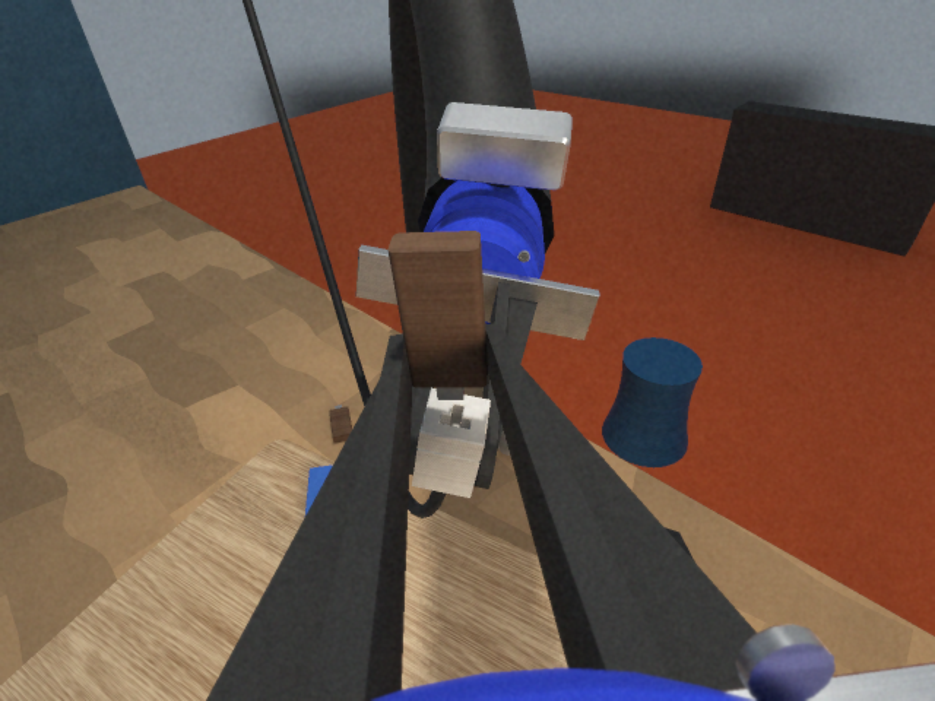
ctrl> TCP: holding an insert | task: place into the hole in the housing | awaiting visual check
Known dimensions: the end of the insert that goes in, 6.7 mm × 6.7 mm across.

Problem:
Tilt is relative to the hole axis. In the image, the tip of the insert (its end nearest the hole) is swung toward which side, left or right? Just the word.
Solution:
right
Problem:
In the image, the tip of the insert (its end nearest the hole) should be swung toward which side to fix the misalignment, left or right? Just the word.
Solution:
left
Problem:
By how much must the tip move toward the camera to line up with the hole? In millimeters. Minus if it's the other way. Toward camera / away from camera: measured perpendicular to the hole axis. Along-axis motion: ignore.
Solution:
2
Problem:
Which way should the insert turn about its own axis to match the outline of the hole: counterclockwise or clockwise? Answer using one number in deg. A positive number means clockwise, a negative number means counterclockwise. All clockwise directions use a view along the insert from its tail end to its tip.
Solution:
3
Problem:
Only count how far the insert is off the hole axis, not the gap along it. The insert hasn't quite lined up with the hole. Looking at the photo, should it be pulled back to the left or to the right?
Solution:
It should be pulled back to the right.
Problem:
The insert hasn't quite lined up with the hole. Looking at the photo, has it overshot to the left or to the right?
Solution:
It has overshot to the left.
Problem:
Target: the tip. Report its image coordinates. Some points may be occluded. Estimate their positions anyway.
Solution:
[451, 391]
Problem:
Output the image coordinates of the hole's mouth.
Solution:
[456, 414]
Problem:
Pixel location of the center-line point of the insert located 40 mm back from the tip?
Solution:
[436, 256]
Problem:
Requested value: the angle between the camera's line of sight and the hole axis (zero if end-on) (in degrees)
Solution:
43°
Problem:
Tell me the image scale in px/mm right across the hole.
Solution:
3.8
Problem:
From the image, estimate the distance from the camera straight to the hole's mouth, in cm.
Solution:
14.5 cm
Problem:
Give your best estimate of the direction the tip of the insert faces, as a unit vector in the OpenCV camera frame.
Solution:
[0.07, 0.77, 0.63]
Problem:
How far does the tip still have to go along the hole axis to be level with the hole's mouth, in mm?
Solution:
6 mm
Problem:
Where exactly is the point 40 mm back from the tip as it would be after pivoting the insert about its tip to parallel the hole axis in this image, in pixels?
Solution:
[477, 259]
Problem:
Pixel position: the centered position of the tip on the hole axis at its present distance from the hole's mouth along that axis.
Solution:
[460, 398]
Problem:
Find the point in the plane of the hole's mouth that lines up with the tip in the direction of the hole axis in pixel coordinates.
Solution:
[448, 407]
